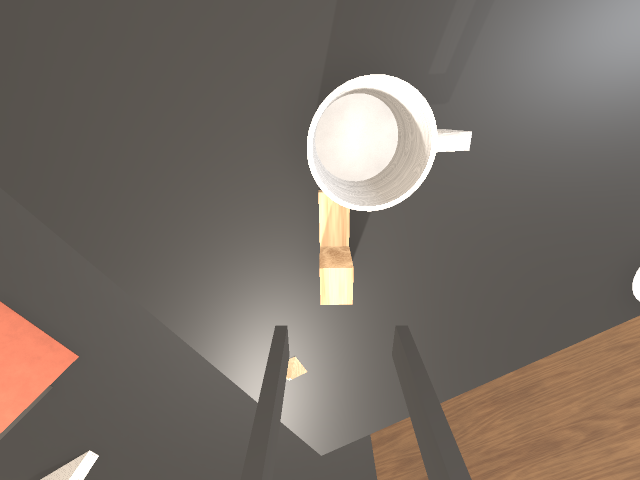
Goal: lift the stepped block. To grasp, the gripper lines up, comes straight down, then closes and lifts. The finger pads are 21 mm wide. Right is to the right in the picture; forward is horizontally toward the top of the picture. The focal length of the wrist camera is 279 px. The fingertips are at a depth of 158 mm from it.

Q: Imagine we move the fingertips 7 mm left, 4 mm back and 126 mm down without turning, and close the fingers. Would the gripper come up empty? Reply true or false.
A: false

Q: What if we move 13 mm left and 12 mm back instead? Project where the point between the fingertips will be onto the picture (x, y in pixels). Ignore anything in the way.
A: [317, 355]

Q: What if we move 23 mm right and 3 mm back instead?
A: [380, 343]
